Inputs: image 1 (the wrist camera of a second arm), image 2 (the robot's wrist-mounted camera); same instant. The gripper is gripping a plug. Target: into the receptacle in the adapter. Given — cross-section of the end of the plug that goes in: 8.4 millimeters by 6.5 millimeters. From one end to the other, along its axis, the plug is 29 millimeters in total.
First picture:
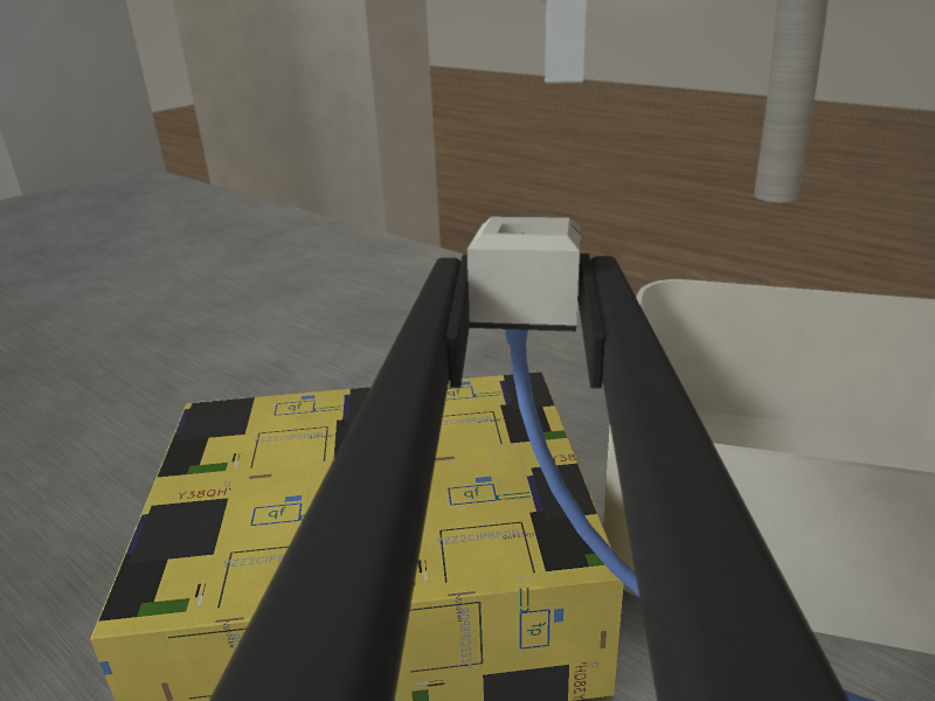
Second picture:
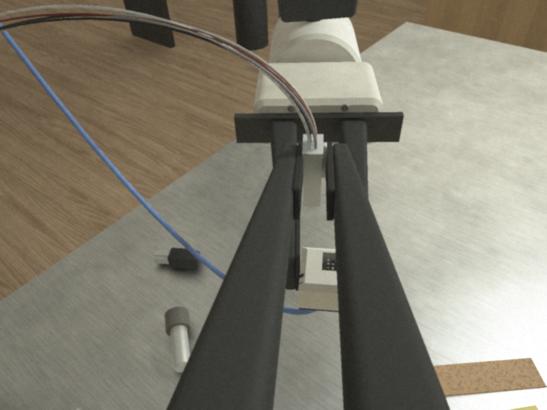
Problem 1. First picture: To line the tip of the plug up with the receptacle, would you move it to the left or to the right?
left
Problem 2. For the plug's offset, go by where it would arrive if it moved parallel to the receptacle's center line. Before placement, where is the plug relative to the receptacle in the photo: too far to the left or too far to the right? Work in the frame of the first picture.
It's too far to the right.
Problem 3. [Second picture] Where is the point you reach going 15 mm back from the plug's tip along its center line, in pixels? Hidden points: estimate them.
[312, 172]
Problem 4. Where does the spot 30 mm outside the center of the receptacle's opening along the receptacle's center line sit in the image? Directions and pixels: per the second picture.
[334, 217]
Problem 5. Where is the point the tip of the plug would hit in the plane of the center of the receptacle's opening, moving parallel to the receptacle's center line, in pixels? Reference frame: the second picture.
[311, 240]
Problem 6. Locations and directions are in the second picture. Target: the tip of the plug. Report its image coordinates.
[311, 198]
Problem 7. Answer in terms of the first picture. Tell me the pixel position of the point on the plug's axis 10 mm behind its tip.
[565, 20]
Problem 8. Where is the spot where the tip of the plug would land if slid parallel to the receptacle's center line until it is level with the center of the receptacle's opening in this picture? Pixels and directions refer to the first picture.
[559, 240]
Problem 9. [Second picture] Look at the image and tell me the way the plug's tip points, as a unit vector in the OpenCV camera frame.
[0.05, 0.64, 0.77]
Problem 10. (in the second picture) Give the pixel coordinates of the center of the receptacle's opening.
[330, 261]
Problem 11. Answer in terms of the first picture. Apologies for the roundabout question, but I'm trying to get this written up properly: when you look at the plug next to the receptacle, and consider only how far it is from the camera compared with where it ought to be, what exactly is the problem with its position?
It's too close to the camera
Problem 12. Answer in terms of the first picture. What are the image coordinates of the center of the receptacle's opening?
[517, 228]
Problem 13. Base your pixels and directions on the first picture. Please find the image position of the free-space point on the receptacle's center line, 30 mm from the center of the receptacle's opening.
[518, 71]
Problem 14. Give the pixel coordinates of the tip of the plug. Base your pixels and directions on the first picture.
[563, 82]
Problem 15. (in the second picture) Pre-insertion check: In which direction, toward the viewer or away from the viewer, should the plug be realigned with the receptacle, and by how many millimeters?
Toward the viewer, 10 mm
